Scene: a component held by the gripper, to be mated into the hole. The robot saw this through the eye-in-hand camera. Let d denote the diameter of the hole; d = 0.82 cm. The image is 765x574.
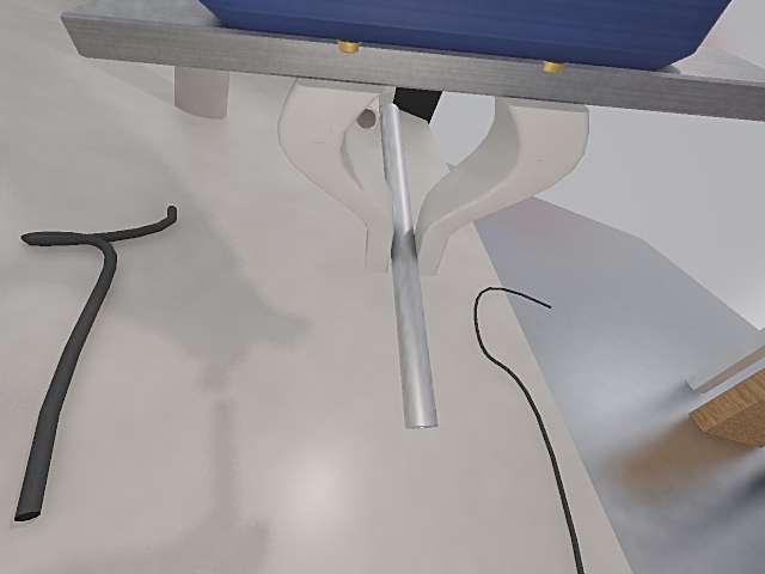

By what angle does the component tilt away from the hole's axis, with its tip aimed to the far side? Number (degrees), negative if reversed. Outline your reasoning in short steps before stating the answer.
If it were straight, the component would be seen about 28° from end-on
It's seen about 36° from end-on
Its tail end leans 36 - 28 = 8° to the far side, so its tip points to the near side
So: -8

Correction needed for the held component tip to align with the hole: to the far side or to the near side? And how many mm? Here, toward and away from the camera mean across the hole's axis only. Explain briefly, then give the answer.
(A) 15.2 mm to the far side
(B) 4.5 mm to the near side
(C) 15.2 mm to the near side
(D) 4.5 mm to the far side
Tip at [389, 112], hole at [366, 119]
Gap along the axis ≈ 4.3 mm
Pushed straight in, it lands at [388, 106]
Its miss has a component of 11.2 px to the near side
Scale that way ≈ 2.47 px/mm
Offset = 11.2 / 2.47 = 4.5 mm
So: D

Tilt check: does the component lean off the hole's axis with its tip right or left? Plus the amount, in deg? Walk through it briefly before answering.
Tip at [389, 112]
50 mm back along its center line: [399, 214]
If it were straight, that would be at [394, 198]
The difference has a component of 5.4 px right
At about 3.19 px/mm, that's 5.4 / 3.19 = 1.7 mm
Its tail end leans asin(1.7 / 50) = 2° that way, so its tip points left
So: 2° left

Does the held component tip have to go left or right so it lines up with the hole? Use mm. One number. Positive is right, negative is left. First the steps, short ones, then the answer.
Tip at [389, 112], hole at [366, 119]
Gap along the axis ≈ 4.3 mm
Pushed straight in, it lands at [388, 106]
Its miss has a component of 22.8 px right
Scale that way ≈ 2.47 px/mm
Offset = 22.8 / 2.47 = 9.2 mm
So: -9.2

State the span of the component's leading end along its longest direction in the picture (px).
20

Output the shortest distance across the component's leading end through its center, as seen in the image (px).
18

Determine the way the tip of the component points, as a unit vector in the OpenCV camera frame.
[-0.05, -0.89, 0.45]

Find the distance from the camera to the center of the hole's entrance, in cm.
15.1 cm

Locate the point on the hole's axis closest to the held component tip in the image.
[366, 124]

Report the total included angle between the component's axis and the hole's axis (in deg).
9
